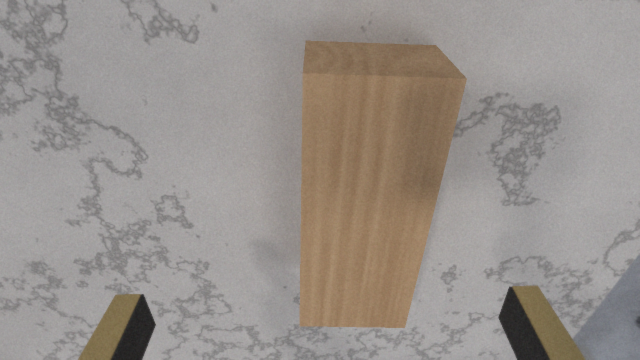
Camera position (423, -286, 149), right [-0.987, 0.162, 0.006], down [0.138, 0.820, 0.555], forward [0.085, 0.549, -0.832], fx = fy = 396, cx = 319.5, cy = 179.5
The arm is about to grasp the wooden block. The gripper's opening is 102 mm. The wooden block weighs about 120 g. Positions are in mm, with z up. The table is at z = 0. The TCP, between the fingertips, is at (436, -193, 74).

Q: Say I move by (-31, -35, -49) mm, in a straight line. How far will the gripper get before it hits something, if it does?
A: All the way

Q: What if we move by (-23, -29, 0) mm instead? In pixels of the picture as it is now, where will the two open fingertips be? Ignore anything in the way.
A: (192, 222) and (612, 213)

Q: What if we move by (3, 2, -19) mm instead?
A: (165, 267) and (471, 261)

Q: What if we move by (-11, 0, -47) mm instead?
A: (220, 206) and (486, 200)

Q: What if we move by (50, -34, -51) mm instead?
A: (29, 147) and (313, 140)

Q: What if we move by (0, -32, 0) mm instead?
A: (98, 226) and (515, 217)

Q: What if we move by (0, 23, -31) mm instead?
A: (202, 281) and (466, 276)
